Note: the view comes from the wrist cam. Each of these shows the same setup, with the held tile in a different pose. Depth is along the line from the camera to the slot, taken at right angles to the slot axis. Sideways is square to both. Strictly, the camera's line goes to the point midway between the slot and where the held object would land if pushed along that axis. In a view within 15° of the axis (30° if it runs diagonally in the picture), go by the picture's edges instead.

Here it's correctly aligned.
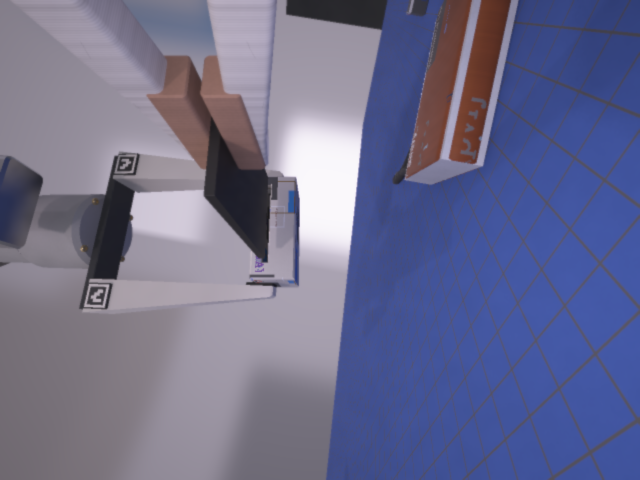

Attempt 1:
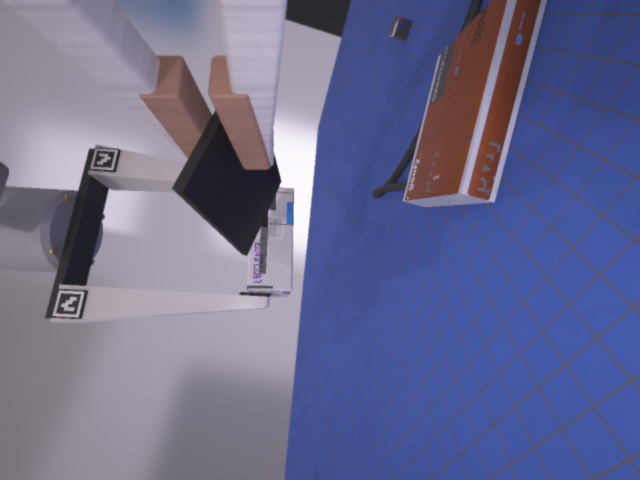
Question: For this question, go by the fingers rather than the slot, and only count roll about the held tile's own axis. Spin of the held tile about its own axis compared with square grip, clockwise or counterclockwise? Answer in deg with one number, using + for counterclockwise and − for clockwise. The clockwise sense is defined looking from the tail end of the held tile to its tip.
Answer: -22
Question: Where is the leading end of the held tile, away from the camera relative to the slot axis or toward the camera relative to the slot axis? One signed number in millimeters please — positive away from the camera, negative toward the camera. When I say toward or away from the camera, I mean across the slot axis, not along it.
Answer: 7
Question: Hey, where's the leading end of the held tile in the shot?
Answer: (262, 216)
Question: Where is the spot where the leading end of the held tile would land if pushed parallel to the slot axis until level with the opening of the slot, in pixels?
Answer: (262, 222)
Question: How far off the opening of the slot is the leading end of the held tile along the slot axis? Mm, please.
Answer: 11 mm

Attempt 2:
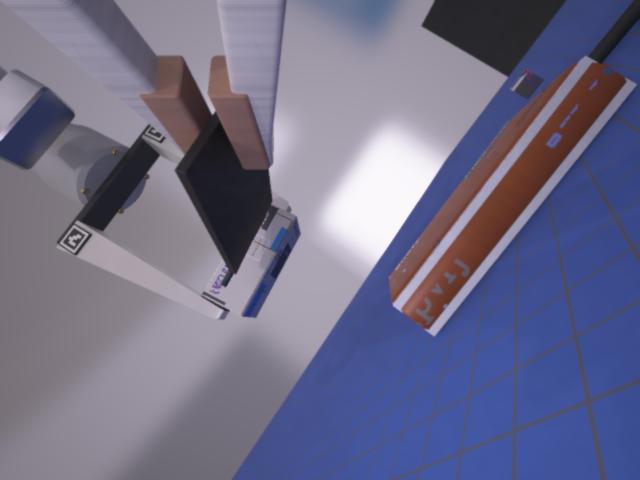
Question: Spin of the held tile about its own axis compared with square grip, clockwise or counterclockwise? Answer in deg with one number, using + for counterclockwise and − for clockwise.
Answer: -20
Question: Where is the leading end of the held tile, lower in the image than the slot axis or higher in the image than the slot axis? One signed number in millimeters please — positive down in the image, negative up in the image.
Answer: -6
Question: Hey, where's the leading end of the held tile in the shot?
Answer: (252, 235)
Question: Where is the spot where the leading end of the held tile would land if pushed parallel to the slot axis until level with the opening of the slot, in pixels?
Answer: (254, 238)
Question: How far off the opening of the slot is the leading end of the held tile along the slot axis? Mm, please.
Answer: 7 mm

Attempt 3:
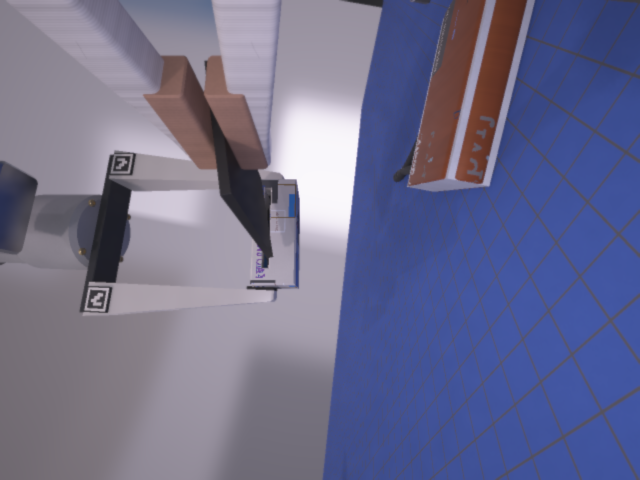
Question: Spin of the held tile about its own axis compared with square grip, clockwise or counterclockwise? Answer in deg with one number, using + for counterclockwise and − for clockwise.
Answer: 11
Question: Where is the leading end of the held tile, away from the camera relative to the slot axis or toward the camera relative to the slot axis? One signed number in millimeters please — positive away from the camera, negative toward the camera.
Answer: 3
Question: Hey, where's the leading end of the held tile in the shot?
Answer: (264, 216)
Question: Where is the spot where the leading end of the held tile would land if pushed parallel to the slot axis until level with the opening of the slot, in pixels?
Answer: (266, 220)
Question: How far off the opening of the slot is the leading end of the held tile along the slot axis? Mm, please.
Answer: 9 mm

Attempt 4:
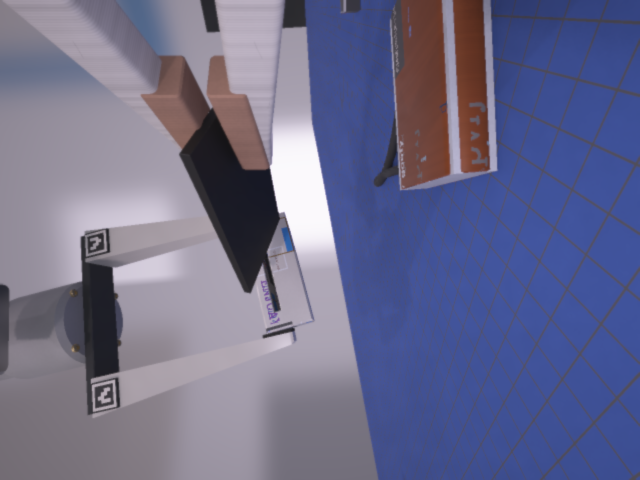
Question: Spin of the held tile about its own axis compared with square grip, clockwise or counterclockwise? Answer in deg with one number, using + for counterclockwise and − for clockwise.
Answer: -13
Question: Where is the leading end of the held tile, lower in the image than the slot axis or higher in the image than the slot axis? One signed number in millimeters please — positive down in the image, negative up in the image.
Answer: -7
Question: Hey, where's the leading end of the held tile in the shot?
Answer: (263, 253)
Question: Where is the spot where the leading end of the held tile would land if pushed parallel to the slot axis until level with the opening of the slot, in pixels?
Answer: (266, 256)
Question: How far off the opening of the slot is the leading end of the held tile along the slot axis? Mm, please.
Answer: Hard to tell when looking along the axis: probably 0 to 17 mm. A look from the side would settle it.
